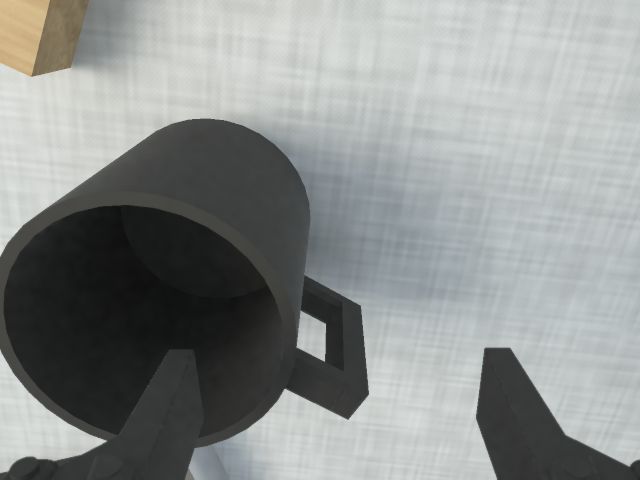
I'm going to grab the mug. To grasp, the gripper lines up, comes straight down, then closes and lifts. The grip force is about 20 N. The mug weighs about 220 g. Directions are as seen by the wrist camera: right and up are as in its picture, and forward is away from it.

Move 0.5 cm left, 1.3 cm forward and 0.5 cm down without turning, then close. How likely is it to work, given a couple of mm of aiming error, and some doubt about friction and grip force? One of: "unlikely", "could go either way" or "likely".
could go either way

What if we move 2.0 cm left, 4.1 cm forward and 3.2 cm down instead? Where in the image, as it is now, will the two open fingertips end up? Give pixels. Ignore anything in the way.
(165, 447) and (378, 447)

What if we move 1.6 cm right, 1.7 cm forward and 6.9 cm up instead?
(269, 125) and (519, 120)

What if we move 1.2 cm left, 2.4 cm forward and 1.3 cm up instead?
(176, 318) and (412, 316)

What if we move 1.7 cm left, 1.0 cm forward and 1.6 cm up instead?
(144, 315) and (404, 313)

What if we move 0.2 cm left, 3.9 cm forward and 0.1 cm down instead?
(218, 354) and (435, 353)
